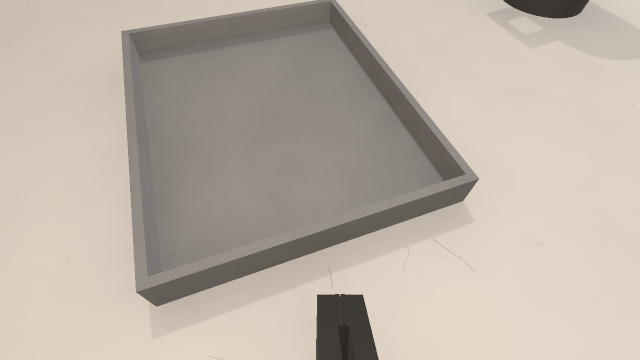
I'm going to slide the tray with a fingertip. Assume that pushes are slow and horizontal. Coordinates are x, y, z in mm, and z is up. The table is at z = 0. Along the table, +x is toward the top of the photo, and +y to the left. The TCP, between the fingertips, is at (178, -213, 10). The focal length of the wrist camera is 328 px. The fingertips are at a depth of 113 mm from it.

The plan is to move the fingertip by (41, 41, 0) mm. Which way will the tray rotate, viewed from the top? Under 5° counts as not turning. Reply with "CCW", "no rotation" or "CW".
CW

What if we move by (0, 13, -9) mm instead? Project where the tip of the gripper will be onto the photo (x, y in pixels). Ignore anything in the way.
(300, 325)
